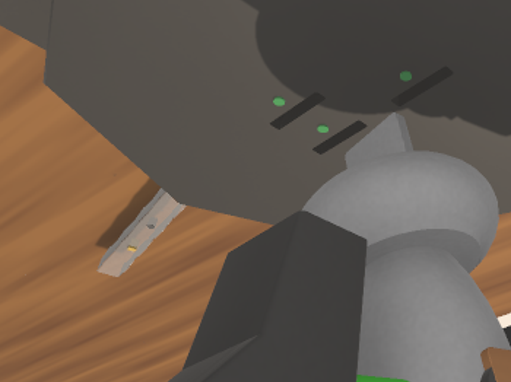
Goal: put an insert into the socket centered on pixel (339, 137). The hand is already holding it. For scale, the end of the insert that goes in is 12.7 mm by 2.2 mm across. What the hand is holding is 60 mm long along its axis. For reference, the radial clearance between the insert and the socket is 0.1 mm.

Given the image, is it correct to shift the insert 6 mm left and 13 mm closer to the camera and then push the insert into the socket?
No. That move goes the wrong way. Tilt the insert's back end 13° left, pivoting on its leading end. Turn it 3° clockwise, as seen from its back end. Shift the insert 6 mm left and 13 mm farther from the camera. Then slide it straight in.
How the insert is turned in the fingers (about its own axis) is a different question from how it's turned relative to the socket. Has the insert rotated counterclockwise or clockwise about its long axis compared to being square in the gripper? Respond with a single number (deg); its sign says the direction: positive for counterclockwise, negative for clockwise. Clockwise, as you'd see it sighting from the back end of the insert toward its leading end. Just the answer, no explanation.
+1
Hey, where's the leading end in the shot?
[373, 135]
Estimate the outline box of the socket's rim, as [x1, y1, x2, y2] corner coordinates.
[311, 119, 368, 155]
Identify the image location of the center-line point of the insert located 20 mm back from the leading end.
[398, 241]
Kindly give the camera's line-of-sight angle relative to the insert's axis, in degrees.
52
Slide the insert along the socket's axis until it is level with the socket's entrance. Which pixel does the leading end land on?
[376, 95]
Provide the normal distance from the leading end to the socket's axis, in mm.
14
